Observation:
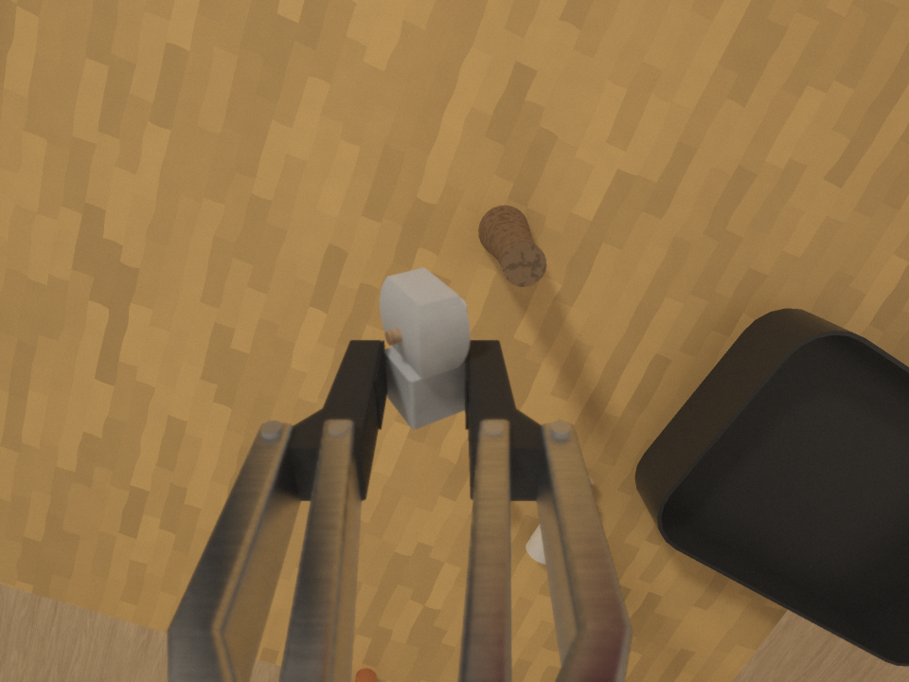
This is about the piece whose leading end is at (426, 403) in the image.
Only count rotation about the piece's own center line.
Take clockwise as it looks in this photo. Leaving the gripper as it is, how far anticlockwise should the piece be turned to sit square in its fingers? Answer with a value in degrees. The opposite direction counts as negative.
-30.4
